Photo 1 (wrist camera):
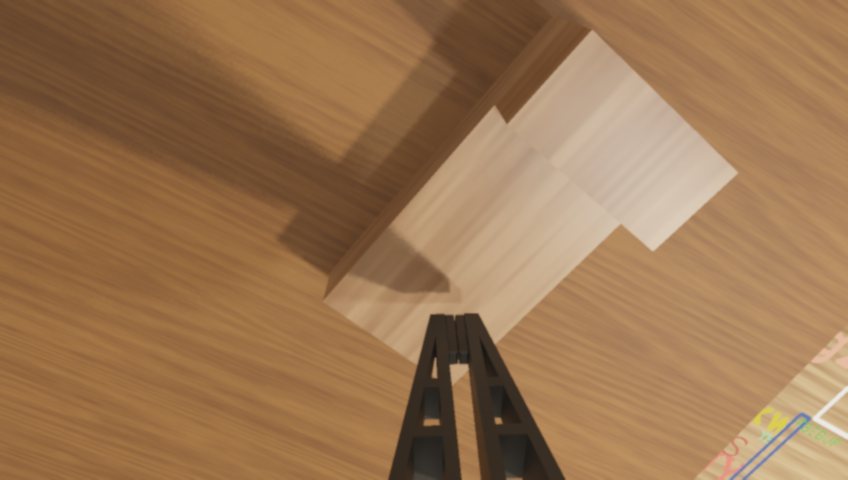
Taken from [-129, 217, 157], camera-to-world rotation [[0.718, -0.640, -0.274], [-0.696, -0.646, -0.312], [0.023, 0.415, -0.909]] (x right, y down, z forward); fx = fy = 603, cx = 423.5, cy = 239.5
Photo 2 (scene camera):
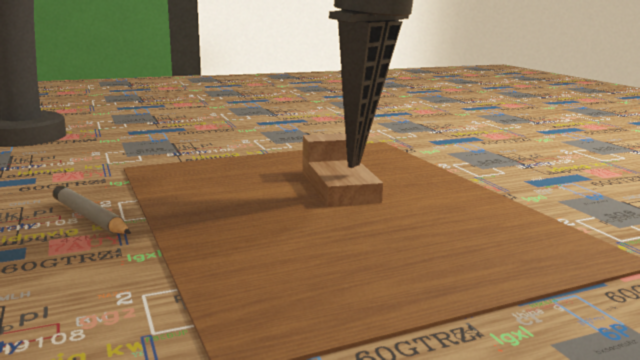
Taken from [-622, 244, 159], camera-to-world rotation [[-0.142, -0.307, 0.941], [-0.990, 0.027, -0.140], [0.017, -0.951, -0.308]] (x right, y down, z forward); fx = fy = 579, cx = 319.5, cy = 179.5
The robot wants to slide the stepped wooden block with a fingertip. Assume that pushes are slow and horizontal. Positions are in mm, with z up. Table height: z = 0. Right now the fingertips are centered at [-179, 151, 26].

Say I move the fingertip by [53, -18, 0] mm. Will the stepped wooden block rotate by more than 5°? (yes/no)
no

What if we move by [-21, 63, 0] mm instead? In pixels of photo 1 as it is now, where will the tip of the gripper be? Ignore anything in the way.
[206, 210]

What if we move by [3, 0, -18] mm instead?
[457, 279]
